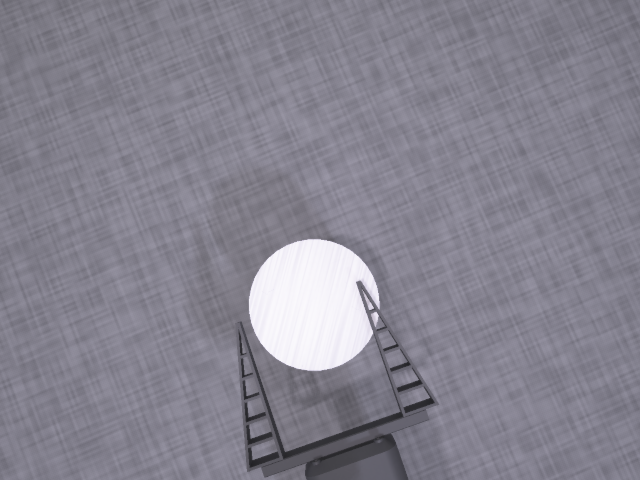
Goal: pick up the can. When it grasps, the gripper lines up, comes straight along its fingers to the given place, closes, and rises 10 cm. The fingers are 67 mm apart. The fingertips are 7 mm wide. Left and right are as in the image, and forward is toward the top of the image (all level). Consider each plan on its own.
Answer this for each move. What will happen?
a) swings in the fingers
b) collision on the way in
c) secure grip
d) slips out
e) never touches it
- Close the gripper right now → e
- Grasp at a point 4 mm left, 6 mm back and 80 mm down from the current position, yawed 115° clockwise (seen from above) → b
